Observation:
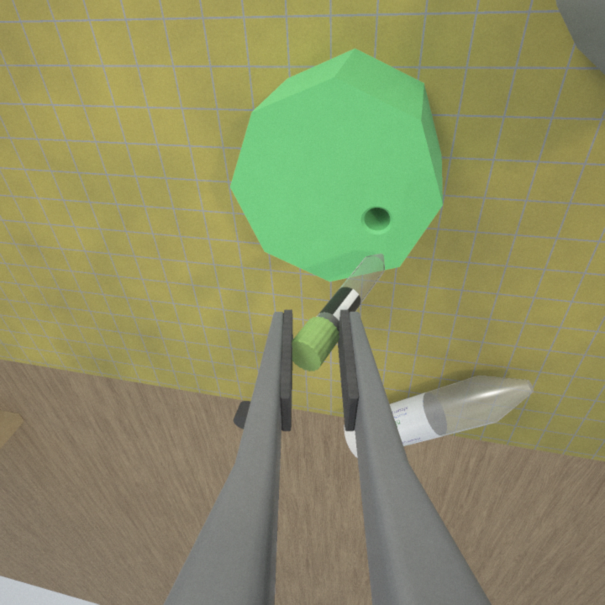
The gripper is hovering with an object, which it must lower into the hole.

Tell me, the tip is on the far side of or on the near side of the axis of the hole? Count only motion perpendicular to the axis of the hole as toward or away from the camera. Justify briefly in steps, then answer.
Tip at (381, 255), hole at (376, 220)
Gap along the axis ≈ 5.0 mm
Pushed straight in, it lands at (382, 248)
Its miss has a component of 26.7 px to the far side
Scale that way ≈ 2.35 px/mm
Offset = 26.7 / 2.35 = 11.4 mm
Answer: far side

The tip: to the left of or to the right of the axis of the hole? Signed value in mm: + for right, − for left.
4.0

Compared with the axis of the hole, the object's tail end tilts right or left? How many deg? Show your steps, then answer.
Tip at (381, 255)
50 mm back along its center line: (318, 336)
If it were straight, that would be at (364, 351)
The difference has a component of 48.0 px left
At about 3.46 px/mm, that's 48.0 / 3.46 = 13.9 mm
Its tail end leans asin(13.9 / 50) = 16° that way, so its tip points right
Answer: left, 16 degrees

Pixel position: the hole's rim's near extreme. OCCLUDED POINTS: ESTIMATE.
(378, 208)

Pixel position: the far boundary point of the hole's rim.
(374, 231)

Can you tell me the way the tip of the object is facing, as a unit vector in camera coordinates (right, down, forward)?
[0.49, -0.55, 0.68]

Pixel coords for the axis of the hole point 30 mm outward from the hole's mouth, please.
(367, 267)

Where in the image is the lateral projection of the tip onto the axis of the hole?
(375, 227)
